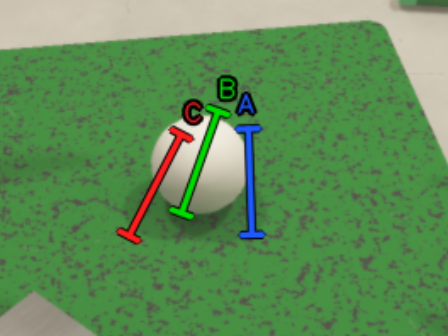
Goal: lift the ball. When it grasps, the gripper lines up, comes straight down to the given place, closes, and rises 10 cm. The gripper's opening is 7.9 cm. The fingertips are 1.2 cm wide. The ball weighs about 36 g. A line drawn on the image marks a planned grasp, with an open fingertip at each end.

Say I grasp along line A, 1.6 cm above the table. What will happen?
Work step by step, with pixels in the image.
Open fingertips: (252, 234) and (248, 128)
Way in: clear.
The fingers overlap it by 2.3 cm from their tips.
They only catch its edge, so the first finger pushes it aside.
Answer: A finger catches its edge, and pushes it aside.
